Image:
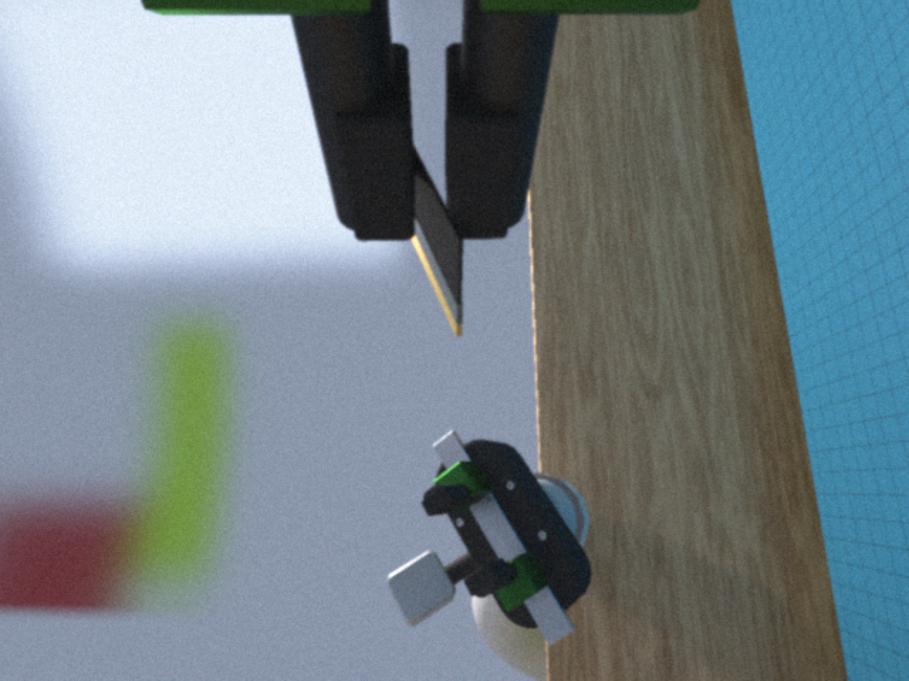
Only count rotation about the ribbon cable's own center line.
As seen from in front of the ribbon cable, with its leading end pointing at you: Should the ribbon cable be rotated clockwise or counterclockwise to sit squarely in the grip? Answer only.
counterclockwise

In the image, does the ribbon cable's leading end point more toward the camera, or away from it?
away

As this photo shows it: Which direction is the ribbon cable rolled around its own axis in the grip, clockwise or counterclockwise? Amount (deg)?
counterclockwise, 19°

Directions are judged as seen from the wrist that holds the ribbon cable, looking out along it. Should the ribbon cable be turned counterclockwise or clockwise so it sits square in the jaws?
clockwise
